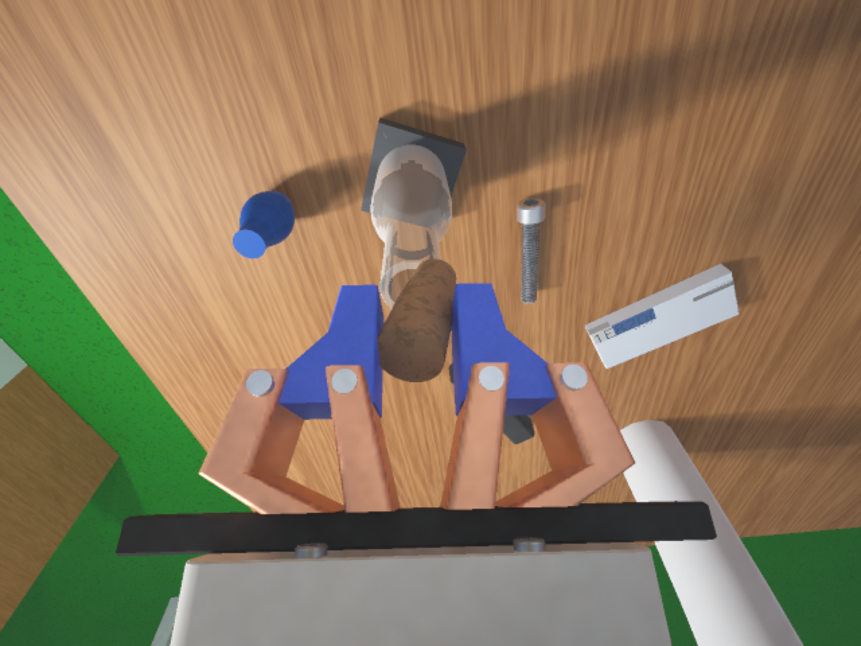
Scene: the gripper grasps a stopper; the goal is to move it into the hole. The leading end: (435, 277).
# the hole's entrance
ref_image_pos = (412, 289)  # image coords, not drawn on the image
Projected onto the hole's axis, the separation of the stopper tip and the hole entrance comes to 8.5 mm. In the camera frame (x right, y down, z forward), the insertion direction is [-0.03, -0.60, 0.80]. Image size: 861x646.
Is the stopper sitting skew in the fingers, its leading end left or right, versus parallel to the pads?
right

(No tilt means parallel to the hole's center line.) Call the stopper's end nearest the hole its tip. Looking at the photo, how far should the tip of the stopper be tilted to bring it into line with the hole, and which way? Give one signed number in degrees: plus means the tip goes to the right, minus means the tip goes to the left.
-12.8°

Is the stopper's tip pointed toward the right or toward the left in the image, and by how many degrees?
Toward the right, 12.8°

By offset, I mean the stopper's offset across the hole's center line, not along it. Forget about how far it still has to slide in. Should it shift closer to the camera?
No

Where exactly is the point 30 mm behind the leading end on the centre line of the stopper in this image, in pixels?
(410, 350)

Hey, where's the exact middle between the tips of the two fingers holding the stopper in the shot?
(417, 302)

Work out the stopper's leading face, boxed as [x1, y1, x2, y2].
[415, 258, 456, 295]

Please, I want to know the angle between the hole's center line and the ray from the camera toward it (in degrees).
32.1°

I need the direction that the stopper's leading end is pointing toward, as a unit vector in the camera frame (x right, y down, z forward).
[0.19, -0.59, 0.78]

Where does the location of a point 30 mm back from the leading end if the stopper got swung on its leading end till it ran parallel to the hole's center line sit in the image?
(443, 351)

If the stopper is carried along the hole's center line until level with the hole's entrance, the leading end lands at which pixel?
(434, 262)
